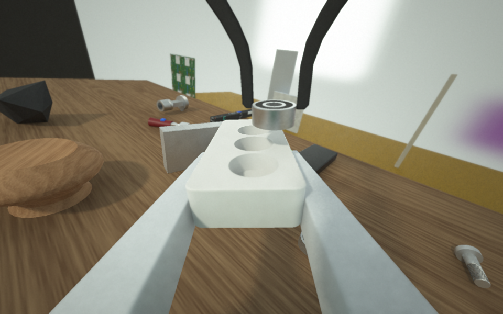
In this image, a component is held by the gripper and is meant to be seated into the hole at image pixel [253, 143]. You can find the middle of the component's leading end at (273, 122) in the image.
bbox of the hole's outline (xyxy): [234, 136, 273, 151]
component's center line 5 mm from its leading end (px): (273, 112)
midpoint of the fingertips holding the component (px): (274, 108)
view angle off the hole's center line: 68°
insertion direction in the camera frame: [0.03, 0.89, 0.46]
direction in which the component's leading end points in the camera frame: [0.02, 0.86, 0.51]
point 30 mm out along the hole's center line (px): (252, 82)
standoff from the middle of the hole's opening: 11.4 mm
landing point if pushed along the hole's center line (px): (272, 144)
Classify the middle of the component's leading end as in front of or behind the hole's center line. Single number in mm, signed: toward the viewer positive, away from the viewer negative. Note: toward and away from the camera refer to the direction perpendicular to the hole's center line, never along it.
2.1
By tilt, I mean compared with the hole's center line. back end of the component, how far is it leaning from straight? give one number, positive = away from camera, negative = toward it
-3°
